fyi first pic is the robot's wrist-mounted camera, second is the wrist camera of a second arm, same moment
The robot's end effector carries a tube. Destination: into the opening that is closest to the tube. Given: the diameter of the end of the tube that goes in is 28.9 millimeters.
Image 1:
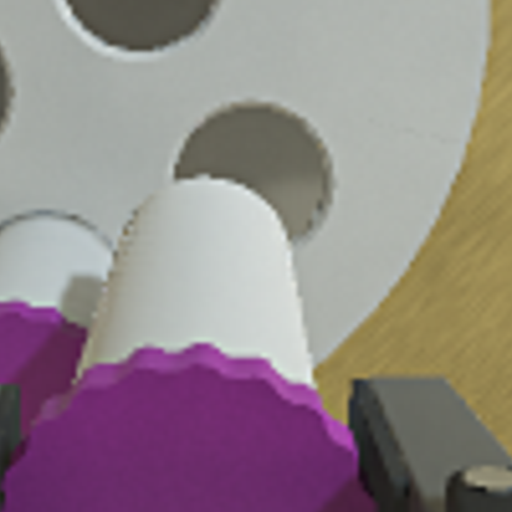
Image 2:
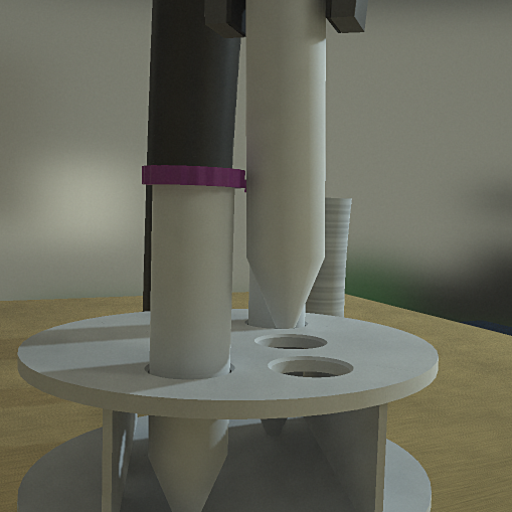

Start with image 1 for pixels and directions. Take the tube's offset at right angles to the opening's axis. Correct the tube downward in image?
No
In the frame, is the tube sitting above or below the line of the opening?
Below
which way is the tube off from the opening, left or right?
left
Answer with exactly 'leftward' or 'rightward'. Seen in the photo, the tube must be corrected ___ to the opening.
rightward
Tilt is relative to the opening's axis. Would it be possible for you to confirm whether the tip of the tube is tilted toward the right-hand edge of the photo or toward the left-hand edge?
It is tilted toward the right-hand edge.
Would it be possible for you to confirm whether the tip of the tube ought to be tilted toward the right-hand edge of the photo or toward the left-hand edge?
It ought to be tilted toward the left-hand edge.
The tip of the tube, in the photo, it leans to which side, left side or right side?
right
